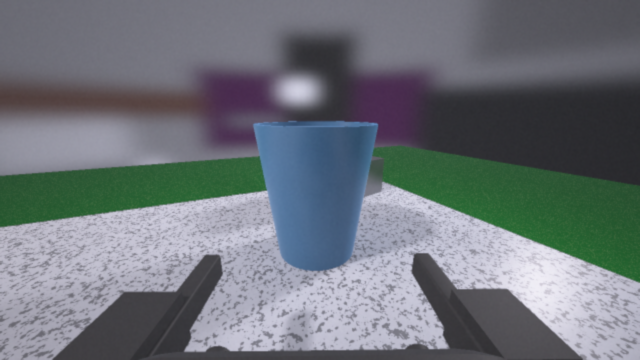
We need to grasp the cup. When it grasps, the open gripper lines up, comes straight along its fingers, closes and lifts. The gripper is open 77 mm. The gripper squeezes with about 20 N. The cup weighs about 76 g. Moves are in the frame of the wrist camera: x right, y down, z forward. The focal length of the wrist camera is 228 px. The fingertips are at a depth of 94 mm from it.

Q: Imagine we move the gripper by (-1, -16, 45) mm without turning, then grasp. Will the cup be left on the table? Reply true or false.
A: true
